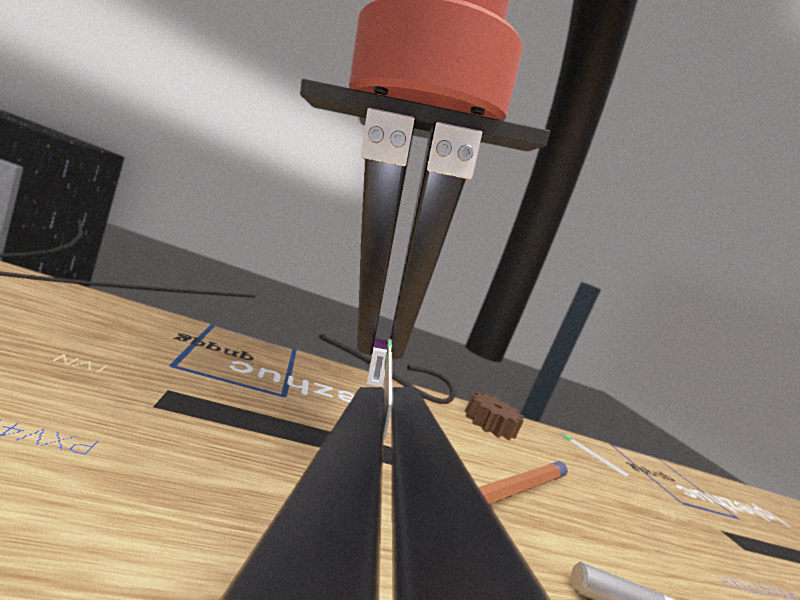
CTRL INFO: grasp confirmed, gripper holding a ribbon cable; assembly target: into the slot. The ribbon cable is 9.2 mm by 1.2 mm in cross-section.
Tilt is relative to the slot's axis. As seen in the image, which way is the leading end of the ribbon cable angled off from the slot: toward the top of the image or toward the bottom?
top
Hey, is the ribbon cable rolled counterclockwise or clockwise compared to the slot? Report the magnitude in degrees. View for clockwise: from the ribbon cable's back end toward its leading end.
Counterclockwise, 1 deg
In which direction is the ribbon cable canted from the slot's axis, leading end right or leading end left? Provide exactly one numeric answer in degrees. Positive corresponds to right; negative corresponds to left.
0
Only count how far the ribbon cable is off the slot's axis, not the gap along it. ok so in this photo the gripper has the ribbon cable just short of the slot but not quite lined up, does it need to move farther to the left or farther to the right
farther to the left
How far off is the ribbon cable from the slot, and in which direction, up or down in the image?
11 mm up
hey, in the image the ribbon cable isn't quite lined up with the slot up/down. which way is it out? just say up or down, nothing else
up
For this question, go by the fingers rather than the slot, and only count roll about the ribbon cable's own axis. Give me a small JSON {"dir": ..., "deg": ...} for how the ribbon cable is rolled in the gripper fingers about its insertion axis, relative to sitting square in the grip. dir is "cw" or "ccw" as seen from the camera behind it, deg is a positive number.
{"dir": "cw", "deg": 9}
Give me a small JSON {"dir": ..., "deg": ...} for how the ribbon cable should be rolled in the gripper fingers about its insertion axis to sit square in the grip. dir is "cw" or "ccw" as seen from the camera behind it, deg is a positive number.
{"dir": "ccw", "deg": 9}
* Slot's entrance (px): (377, 368)
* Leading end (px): (388, 350)
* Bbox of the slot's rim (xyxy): [372, 356, 383, 380]
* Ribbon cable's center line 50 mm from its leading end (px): (387, 405)
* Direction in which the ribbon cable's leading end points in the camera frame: [-0.03, -0.17, 0.99]
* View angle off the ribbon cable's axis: 17 deg
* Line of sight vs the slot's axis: 17 deg
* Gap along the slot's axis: 0.011 m
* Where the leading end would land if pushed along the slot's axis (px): (388, 343)
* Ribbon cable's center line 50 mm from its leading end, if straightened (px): (388, 396)
